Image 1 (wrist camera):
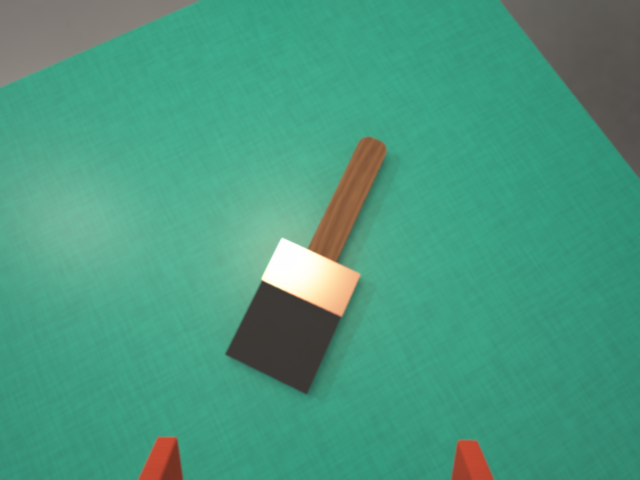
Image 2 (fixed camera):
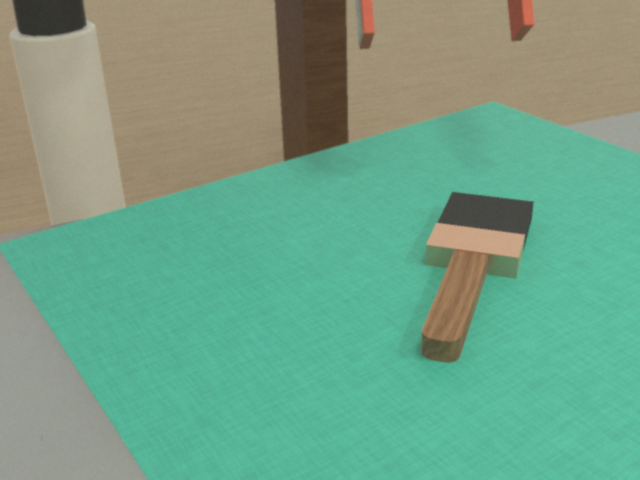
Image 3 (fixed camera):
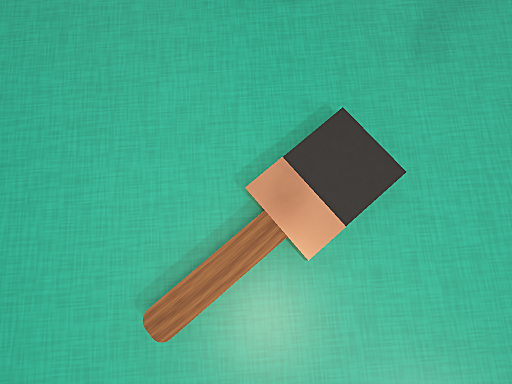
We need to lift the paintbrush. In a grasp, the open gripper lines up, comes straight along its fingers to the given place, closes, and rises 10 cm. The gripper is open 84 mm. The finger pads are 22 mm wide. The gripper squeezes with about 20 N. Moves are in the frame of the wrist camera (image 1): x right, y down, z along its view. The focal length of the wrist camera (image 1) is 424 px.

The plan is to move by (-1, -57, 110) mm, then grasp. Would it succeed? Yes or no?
Yes
